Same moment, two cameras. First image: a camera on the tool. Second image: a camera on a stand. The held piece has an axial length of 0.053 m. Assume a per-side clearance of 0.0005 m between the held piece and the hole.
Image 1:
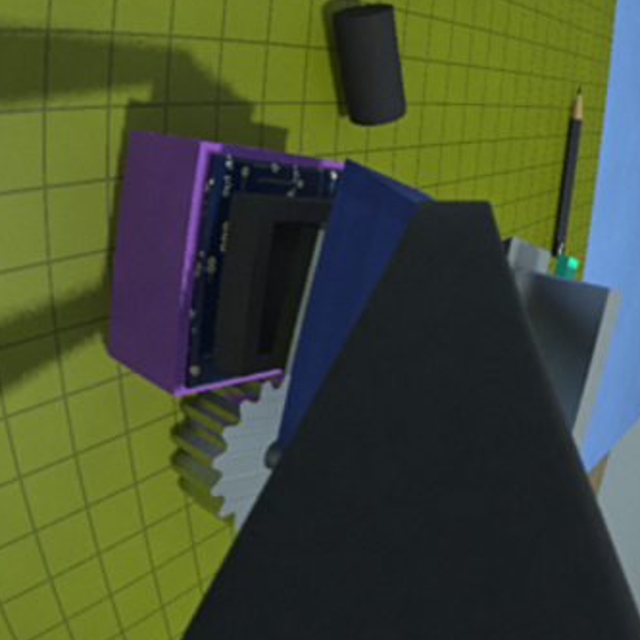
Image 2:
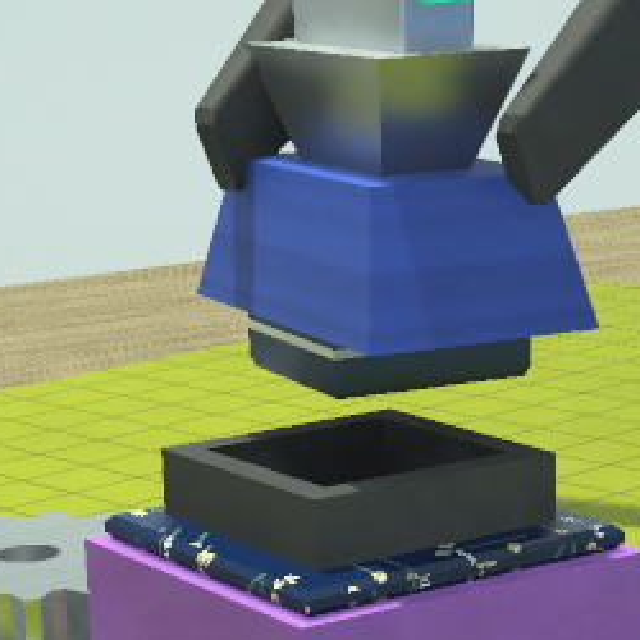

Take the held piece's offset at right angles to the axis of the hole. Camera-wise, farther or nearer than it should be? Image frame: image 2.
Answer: Farther

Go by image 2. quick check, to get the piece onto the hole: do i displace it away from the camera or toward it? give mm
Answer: toward the camera, 3 mm

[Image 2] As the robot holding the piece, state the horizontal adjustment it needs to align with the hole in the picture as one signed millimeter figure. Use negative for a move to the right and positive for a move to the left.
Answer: +4 mm

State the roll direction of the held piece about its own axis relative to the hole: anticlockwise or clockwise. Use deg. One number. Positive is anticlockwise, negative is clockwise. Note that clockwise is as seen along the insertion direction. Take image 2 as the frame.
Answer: -9

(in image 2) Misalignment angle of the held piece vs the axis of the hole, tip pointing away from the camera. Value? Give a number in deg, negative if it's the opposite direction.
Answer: 0

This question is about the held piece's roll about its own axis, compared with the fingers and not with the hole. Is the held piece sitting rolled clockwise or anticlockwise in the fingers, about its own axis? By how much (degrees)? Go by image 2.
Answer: clockwise, 32 deg
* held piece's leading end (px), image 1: (325,301)
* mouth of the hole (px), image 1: (309,285)
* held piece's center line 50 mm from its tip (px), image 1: (574,377)
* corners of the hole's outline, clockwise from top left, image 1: (274,220), (358,223), (340,338), (257,355)
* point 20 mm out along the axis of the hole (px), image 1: (389,310)
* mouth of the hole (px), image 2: (355,450)
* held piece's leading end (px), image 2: (387,371)
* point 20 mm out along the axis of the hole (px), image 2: (350,284)
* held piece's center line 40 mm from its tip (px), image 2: (380,25)
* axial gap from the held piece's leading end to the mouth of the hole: 9 mm
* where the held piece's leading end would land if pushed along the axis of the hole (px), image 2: (388,443)
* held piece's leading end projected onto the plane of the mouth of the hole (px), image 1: (292,289)

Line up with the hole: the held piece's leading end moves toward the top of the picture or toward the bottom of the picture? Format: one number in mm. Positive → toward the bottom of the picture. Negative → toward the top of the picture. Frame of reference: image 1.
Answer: -2

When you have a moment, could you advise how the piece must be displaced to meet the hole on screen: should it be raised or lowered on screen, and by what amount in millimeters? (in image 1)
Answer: Raised, 2 mm
